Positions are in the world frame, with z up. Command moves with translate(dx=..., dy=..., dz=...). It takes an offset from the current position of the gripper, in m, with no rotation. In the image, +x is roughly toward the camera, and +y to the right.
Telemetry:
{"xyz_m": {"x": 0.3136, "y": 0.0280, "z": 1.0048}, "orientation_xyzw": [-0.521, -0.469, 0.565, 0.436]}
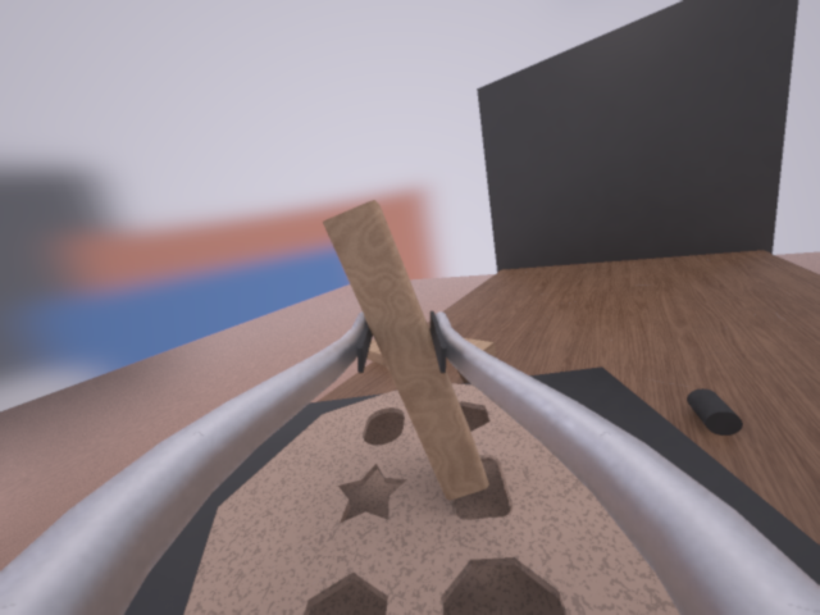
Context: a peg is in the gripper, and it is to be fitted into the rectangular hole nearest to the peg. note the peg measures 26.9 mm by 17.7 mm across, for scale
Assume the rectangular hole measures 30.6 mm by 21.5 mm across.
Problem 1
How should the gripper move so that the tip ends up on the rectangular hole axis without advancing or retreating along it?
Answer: translate(dx=-0.0003, dy=0.0057, dz=0.0000)
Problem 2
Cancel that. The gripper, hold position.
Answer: translate(dx=0.0000, dy=0.0000, dz=0.0000)
